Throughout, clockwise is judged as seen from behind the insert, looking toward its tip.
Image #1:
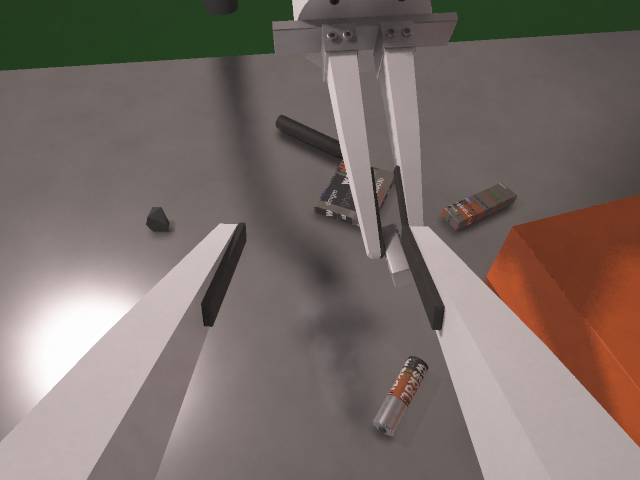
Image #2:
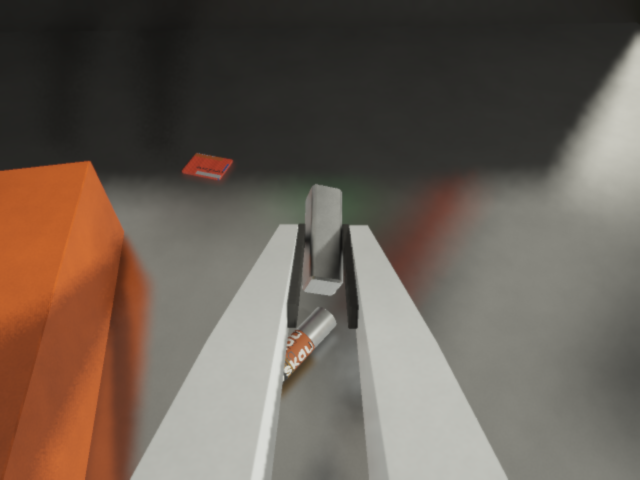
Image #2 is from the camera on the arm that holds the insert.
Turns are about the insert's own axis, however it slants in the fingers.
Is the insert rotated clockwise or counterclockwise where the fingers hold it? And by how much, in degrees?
Clockwise, 17°
